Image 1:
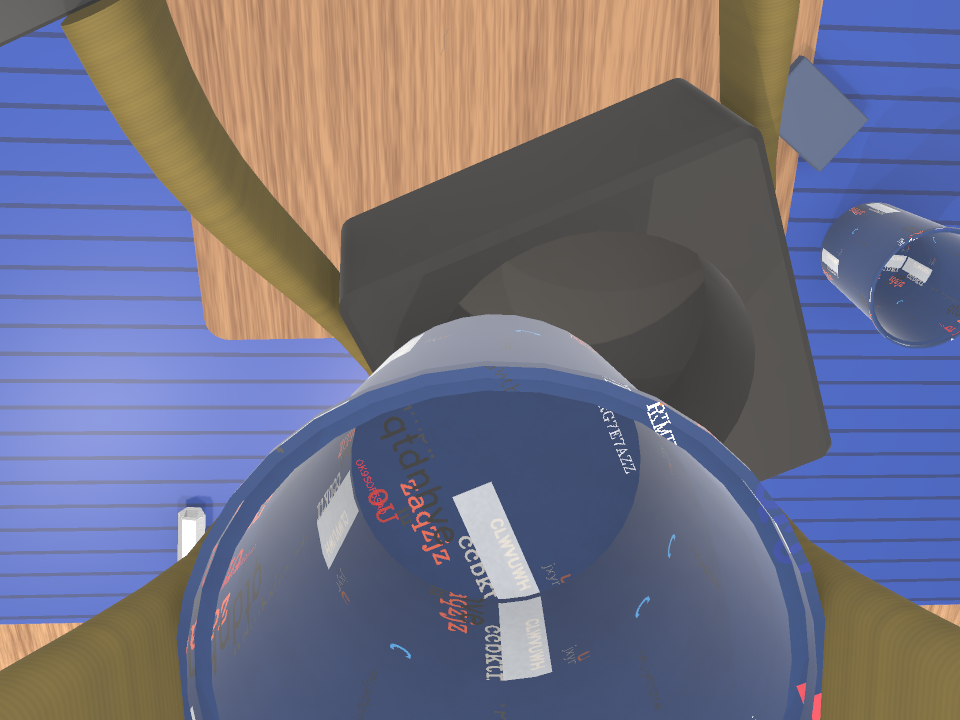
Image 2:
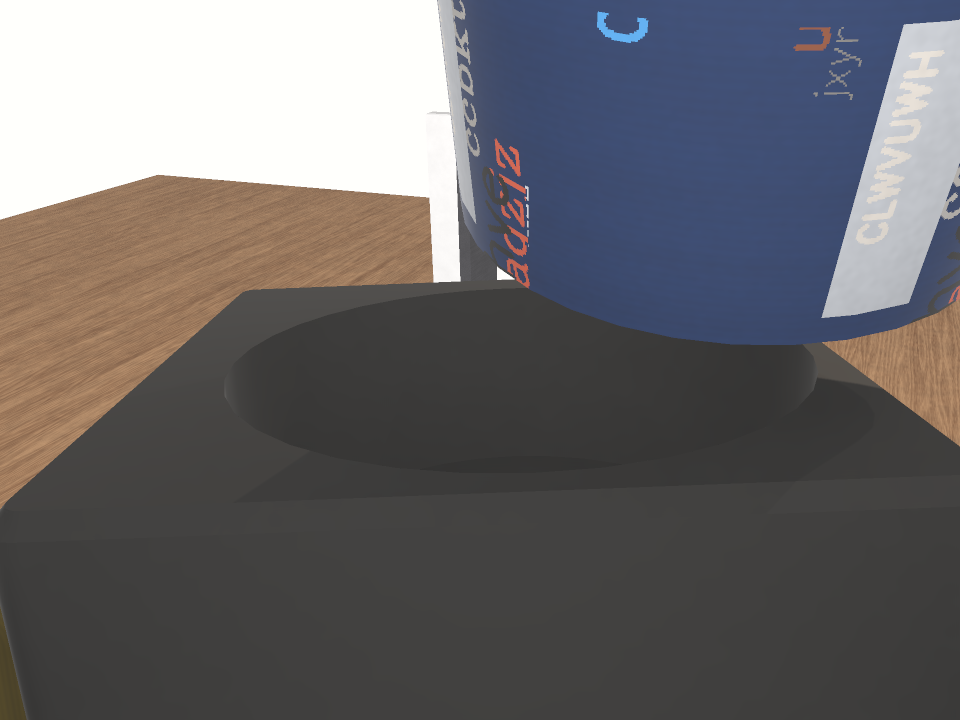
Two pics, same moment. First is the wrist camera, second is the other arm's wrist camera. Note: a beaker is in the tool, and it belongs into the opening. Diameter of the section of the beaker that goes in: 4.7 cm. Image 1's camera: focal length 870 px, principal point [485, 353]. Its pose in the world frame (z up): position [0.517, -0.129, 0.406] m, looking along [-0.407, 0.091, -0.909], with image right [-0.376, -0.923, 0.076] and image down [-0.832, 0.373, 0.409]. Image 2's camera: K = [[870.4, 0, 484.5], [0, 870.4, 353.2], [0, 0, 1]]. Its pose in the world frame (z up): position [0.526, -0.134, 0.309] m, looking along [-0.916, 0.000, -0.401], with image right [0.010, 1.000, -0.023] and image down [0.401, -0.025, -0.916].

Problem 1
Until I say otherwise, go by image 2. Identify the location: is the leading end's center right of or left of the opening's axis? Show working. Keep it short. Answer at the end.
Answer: Leading end at [715, 190], opening at [516, 352]
Gap along the axis ≈ 16.5 mm
Pushed straight in, it lands at [708, 361]
Its miss has a component of 191.9 px right
Scale that way ≈ 10.0 px/mm
Offset = 191.9 / 10.0 = 19.2 mm
Final answer: Right
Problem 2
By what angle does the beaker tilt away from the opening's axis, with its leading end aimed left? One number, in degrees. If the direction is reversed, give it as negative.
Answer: 3
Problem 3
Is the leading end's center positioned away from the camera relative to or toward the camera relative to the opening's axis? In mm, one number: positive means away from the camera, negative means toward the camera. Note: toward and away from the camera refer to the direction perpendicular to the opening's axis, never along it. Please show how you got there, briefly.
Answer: Image 2: leading end at [715, 190], opening at [516, 352]
Image 1: leading end at [495, 462], opening at [591, 389]
Let g be the gap along the axis, d the offset away from image 2's camera, and s the offset to the right in image 2
s ≈ 19.2 mm
In image 2 it looks 14.3 mm out along the axis: 0.96 g + 0.29 d - 0.03 s = 14.3
In image 1 it looks 4.5 mm out along the axis: 0.58 g + 0.8 d - 0.14 s = 4.5
Solving: g = 16.4 mm, d = -2.9 mm
Final answer: -2.9
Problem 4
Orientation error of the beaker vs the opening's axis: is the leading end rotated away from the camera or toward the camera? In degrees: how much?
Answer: Away, 20 degrees
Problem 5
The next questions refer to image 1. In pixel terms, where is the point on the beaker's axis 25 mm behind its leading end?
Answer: [497, 522]
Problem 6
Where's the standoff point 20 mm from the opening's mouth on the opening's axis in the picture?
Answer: [622, 457]
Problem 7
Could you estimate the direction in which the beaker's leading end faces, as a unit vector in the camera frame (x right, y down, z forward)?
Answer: [0.00, -0.19, 0.98]
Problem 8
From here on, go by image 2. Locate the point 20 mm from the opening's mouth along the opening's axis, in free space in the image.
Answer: [510, 155]
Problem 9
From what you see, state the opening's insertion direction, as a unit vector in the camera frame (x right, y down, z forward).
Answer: [0.04, 0.95, 0.30]
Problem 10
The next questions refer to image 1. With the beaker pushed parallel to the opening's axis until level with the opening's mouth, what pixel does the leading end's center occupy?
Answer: [482, 405]
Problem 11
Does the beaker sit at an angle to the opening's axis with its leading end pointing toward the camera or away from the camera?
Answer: Away
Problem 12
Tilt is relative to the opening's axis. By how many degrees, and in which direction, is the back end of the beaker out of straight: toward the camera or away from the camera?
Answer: 21°, toward the camera
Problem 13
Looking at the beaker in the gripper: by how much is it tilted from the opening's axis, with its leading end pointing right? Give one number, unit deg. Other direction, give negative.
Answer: 1
